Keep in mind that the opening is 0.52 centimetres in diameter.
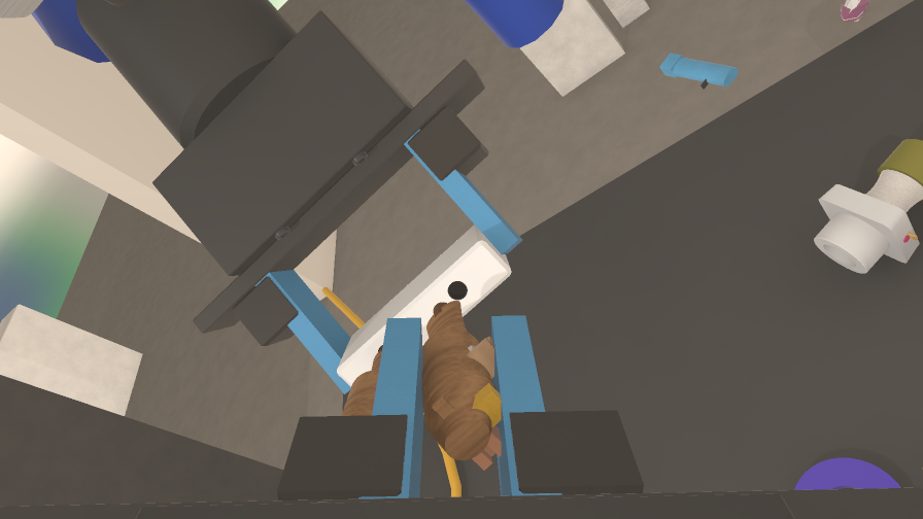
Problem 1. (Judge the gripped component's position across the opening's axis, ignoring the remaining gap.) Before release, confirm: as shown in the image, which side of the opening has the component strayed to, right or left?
Left
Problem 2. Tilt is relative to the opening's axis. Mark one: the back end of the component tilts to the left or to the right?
right
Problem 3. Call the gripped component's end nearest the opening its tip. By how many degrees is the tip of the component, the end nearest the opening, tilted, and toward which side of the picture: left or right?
4° to the left
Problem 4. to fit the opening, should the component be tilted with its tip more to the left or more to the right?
right
